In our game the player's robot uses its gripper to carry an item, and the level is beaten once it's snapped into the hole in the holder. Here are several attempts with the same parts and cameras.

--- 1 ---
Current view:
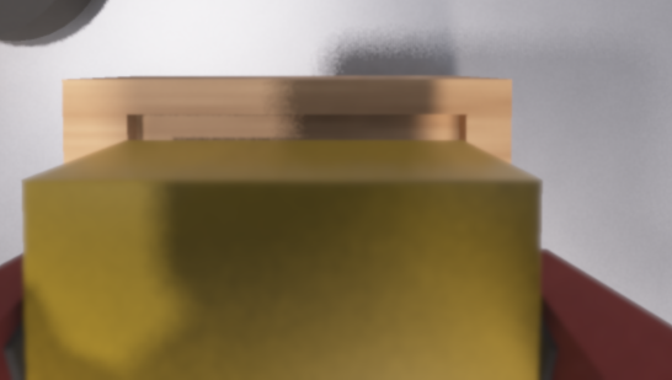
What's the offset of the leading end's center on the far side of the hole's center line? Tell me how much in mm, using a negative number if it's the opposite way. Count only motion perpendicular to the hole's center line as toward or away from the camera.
0.0

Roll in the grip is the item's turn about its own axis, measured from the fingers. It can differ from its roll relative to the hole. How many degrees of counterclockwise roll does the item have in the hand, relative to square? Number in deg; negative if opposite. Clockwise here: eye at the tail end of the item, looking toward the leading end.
0

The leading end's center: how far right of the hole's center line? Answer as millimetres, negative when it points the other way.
0.0

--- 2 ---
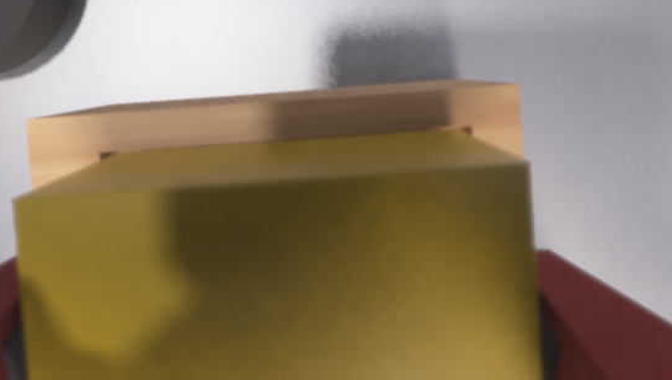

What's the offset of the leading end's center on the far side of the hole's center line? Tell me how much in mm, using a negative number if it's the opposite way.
-3.0

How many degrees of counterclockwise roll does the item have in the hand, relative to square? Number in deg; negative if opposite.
4

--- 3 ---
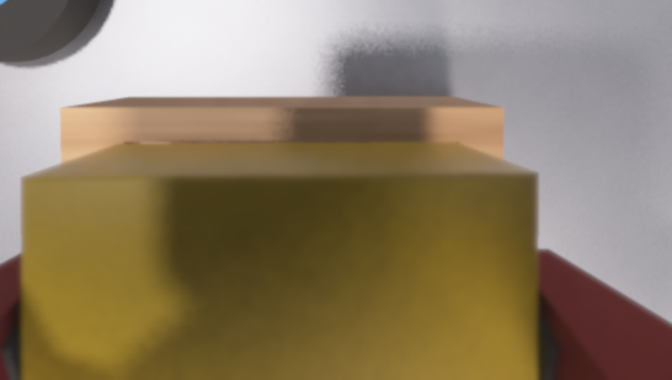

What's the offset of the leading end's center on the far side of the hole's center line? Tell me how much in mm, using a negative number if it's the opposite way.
-4.4

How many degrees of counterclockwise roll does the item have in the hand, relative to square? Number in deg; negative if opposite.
0

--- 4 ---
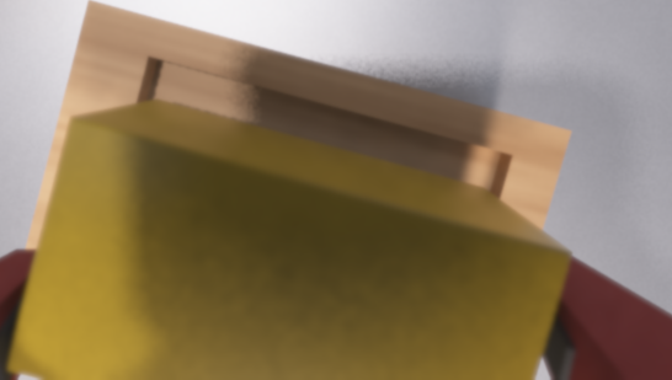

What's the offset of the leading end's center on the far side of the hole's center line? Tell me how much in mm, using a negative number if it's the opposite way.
2.7

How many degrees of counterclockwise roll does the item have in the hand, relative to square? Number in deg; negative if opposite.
-15

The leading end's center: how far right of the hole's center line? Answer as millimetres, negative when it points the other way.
-0.4
